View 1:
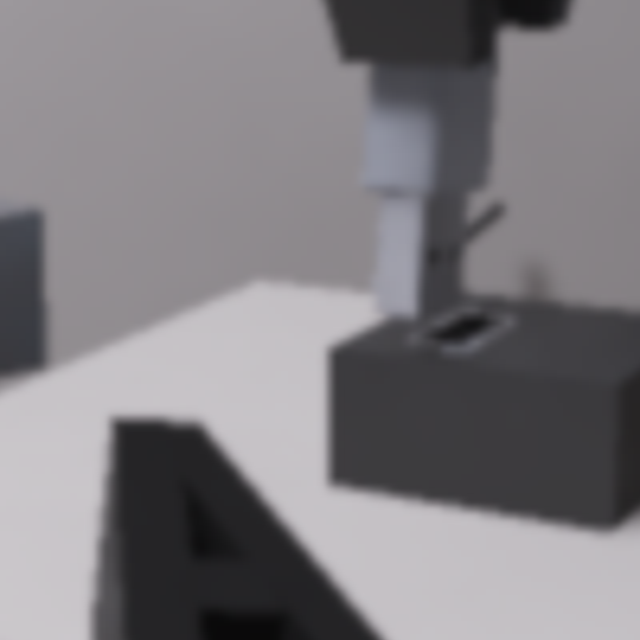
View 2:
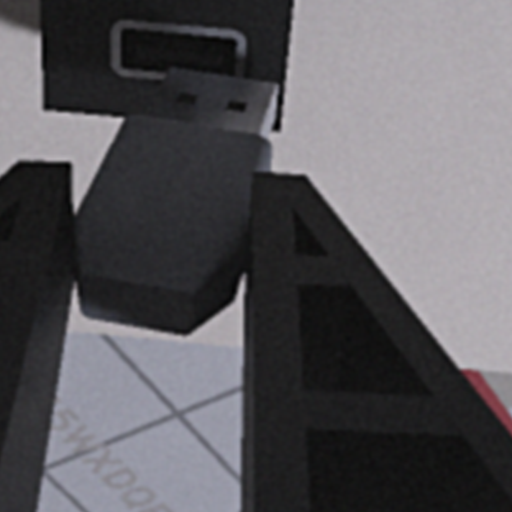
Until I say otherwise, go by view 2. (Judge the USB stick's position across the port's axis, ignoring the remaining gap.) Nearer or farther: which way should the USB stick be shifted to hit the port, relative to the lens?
Nearer

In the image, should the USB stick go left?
Yes

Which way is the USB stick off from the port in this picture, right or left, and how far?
Right, 5 mm

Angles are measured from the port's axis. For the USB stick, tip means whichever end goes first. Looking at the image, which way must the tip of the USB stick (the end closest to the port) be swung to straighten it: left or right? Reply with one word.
left
